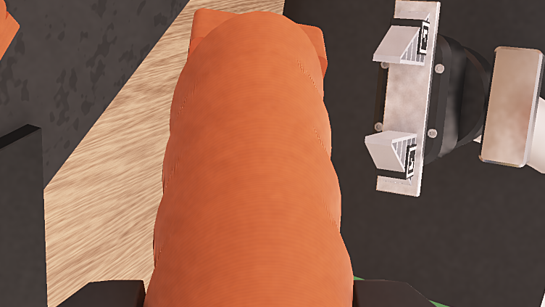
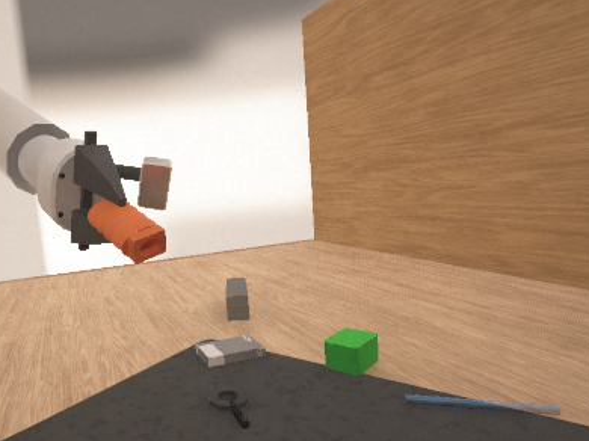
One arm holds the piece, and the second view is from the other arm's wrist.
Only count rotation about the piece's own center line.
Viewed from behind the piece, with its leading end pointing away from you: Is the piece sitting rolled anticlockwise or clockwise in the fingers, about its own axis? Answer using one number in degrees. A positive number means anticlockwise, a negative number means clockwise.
-12

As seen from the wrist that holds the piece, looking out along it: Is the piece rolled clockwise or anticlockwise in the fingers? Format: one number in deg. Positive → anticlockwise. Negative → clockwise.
-12

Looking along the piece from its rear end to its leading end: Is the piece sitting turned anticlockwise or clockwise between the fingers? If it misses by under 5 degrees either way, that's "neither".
Clockwise

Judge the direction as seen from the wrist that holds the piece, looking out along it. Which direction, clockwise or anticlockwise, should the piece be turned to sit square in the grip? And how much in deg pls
12 degrees anticlockwise
